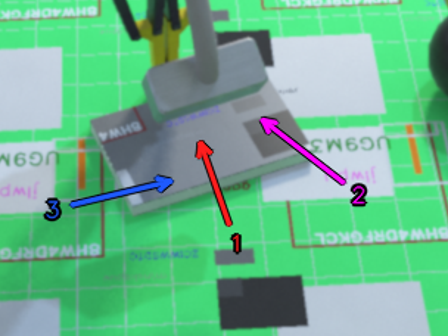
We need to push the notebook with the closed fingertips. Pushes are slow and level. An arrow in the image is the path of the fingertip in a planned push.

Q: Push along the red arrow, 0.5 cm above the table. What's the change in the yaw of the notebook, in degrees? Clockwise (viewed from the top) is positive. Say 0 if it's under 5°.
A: 0
